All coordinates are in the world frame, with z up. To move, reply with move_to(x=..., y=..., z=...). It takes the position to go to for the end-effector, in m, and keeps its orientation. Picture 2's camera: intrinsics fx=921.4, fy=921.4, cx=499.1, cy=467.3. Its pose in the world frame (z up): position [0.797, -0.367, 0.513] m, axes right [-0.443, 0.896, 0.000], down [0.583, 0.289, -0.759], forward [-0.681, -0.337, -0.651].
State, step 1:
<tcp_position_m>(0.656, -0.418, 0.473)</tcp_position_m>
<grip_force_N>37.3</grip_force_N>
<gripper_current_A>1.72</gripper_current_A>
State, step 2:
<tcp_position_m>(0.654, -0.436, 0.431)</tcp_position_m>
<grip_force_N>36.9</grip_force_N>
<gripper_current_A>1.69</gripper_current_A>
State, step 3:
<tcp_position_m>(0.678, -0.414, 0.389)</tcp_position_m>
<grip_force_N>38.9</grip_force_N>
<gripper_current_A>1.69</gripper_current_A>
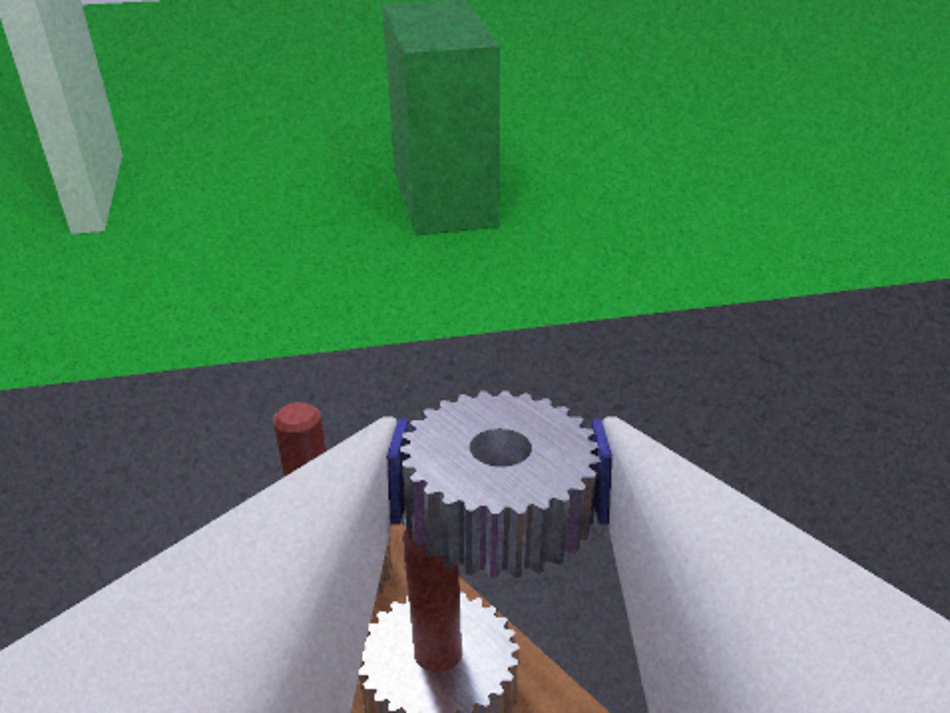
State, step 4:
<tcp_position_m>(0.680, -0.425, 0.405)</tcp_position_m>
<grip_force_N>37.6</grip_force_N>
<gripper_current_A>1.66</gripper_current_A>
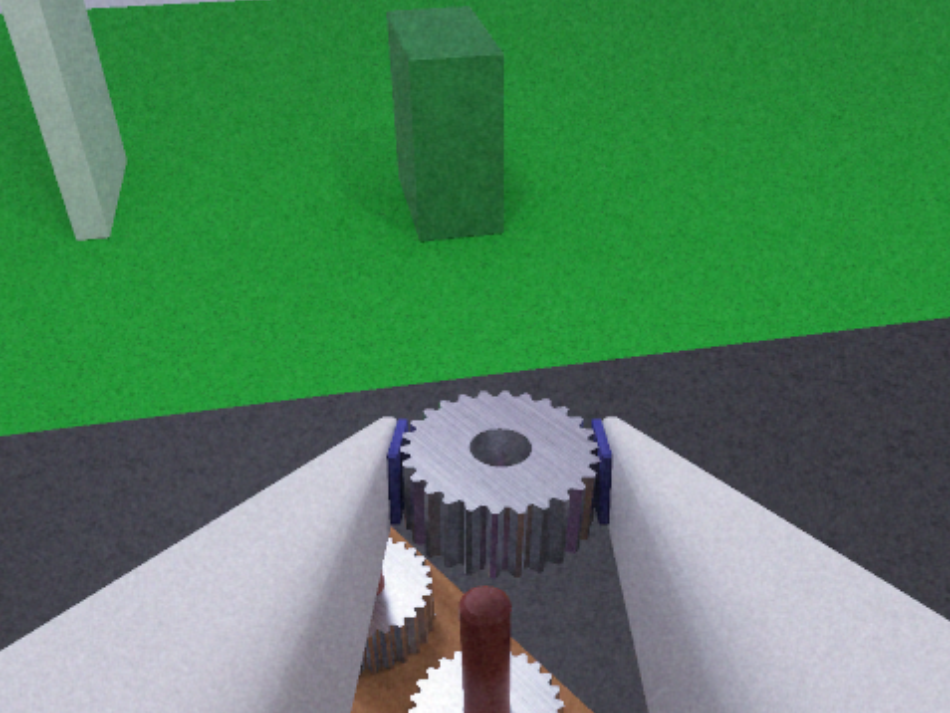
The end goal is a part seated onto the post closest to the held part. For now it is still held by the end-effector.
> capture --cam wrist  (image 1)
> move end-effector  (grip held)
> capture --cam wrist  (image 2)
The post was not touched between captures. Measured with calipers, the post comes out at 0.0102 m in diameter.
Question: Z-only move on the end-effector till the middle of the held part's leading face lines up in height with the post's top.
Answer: move_to(x=0.680, y=-0.425, z=0.382)
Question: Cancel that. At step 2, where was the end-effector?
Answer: (0.654, -0.436, 0.431)
